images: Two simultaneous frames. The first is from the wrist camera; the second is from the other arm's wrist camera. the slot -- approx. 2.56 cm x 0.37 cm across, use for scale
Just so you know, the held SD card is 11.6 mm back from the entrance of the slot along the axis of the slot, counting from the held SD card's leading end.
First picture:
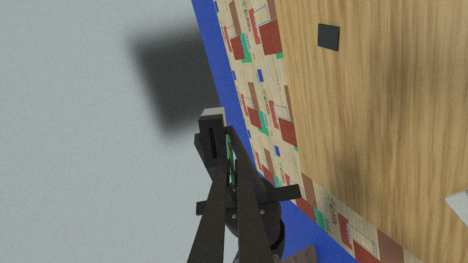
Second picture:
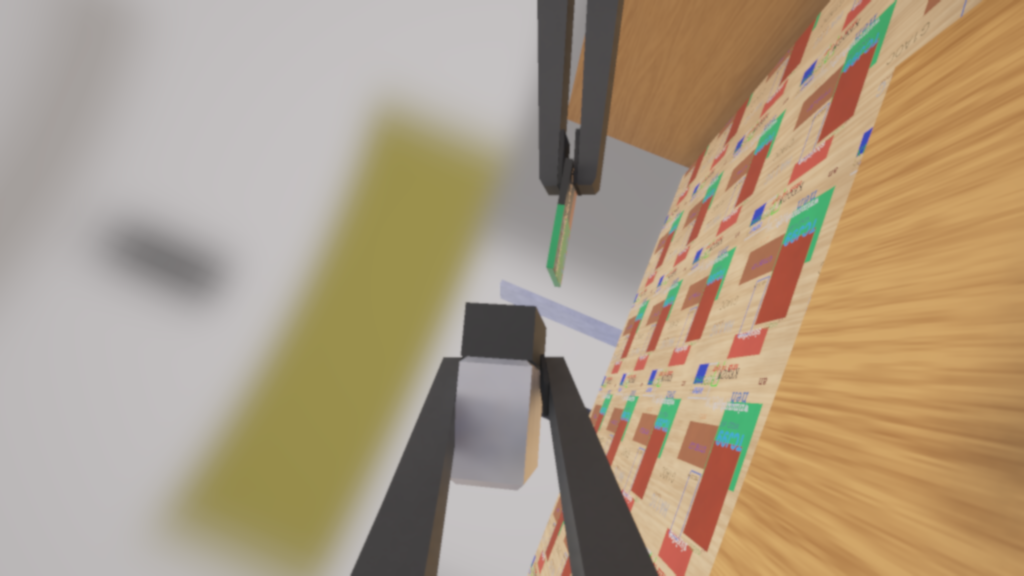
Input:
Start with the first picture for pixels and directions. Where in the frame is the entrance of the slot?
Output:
[213, 143]
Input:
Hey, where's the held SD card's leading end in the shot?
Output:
[228, 149]
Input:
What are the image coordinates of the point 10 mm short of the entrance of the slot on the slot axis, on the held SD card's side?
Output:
[212, 148]
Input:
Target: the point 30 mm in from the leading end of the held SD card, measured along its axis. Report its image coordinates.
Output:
[232, 166]
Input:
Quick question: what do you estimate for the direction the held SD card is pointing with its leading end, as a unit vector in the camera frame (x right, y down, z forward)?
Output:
[-0.10, -0.28, 0.95]
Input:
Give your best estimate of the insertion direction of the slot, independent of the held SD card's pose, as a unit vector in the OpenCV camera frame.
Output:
[0.00, -0.29, 0.96]
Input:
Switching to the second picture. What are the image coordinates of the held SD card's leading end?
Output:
[553, 278]
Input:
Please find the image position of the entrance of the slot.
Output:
[510, 316]
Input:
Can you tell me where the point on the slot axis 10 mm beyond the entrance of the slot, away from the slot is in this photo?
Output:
[513, 283]
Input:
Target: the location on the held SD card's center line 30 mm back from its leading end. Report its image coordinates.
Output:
[570, 182]
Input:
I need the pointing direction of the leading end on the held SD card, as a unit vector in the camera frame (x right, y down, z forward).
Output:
[-0.19, 0.97, -0.18]
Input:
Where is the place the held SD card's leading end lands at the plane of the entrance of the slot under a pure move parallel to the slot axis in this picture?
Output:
[551, 317]
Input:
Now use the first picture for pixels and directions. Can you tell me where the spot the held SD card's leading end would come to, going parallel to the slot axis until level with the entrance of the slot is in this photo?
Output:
[228, 144]
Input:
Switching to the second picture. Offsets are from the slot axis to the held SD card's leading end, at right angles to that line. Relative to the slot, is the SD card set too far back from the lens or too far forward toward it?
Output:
Too far forward toward the lens, 3 mm.
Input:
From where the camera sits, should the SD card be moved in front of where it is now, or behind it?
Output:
behind
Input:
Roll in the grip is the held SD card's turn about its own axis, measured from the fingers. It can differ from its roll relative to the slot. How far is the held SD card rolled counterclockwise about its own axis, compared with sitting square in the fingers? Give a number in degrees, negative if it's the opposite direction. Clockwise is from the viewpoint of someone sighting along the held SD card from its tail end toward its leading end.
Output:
+5.1
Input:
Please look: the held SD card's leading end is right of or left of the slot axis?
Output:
right
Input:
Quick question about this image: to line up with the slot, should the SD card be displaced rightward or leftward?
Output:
It should be displaced leftward.
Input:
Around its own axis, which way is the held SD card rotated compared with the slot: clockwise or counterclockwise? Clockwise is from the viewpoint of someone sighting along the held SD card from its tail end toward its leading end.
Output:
clockwise
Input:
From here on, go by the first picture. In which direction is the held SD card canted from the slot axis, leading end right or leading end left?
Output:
left
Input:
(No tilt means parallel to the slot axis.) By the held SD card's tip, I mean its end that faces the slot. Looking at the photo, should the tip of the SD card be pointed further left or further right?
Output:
It should be pointed further right.
